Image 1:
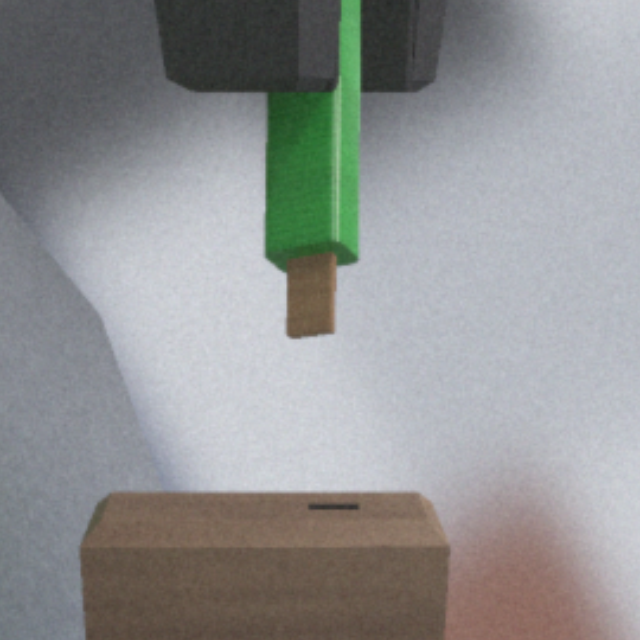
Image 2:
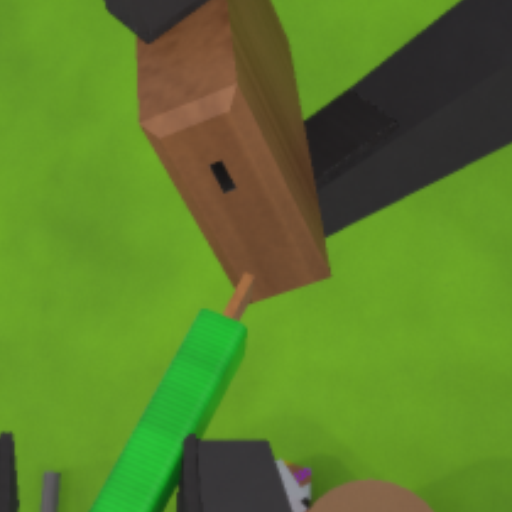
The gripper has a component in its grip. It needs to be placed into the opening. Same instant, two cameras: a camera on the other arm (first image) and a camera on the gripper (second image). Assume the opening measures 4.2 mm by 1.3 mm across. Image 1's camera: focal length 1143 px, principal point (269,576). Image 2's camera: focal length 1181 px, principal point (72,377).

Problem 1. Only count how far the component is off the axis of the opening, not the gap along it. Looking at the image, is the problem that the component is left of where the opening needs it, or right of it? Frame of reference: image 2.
It's right of it.
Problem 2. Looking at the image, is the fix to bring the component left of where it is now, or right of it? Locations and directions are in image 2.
The fix is to bring it left.
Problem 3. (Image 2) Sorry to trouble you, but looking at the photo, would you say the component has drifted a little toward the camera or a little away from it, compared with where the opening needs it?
away
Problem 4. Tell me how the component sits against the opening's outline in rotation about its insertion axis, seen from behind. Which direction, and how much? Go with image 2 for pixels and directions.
Clockwise, 27 degrees
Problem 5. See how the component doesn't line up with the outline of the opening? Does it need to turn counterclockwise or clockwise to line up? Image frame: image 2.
counterclockwise
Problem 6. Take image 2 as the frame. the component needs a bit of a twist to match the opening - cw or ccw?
ccw
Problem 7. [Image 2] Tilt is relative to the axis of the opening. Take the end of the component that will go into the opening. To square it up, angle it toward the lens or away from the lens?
Away from the lens
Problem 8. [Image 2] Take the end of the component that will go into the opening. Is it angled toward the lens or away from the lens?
Toward the lens
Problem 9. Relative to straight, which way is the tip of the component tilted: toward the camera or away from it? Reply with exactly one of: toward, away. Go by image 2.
toward
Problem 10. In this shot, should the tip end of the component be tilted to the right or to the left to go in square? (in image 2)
It should be tilted to the left.
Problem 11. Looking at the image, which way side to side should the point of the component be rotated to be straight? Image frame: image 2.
Left
